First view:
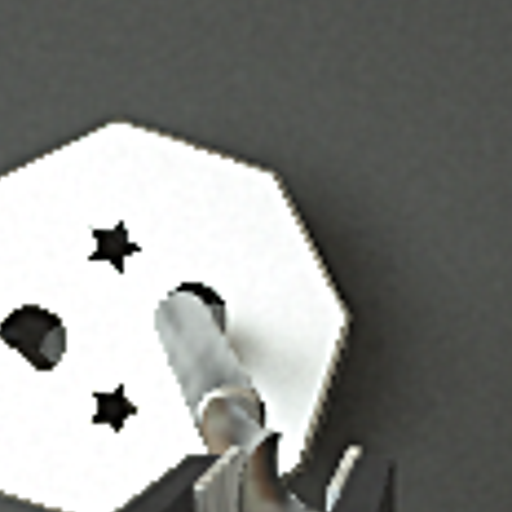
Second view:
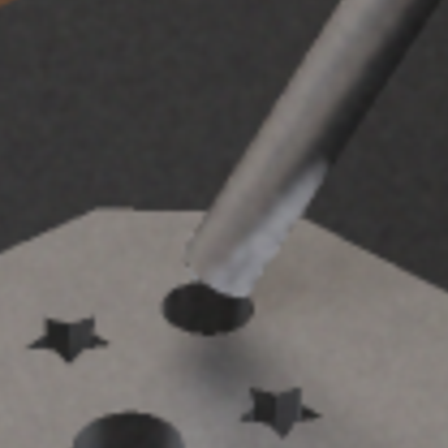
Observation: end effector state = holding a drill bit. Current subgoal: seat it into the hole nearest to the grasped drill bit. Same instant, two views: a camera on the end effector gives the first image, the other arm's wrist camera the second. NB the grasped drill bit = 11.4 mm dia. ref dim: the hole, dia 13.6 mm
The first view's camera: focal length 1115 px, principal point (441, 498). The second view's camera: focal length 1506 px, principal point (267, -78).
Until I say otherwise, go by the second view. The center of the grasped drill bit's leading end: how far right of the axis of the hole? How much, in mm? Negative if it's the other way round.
0.6
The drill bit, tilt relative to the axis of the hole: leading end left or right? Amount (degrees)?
left, 28°
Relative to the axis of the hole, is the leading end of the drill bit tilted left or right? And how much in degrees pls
left, 28°
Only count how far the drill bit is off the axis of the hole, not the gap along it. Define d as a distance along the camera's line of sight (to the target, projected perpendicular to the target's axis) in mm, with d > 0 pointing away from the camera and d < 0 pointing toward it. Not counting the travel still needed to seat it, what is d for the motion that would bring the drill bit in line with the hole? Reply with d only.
2.1
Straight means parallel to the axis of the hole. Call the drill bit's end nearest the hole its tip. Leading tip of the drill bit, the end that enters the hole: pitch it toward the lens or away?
Away
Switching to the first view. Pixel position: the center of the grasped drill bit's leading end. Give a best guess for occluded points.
(180, 318)
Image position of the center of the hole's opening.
(193, 315)
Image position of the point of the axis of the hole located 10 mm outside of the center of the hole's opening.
(186, 308)
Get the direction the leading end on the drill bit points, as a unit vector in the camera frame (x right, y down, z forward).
[-0.34, -0.42, 0.84]
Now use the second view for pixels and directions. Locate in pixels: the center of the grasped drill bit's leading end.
(213, 276)
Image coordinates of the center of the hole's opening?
(207, 307)
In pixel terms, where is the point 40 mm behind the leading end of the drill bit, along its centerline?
(358, 50)
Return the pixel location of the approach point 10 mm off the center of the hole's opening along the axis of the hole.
(209, 248)
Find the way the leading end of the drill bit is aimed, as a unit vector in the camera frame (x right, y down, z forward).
[-0.51, 0.83, 0.21]
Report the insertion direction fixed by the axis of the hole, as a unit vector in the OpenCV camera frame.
[-0.04, 0.94, 0.34]
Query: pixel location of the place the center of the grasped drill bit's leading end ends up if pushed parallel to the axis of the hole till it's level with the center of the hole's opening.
(211, 316)
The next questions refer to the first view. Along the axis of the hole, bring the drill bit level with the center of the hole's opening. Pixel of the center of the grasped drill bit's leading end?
(185, 322)
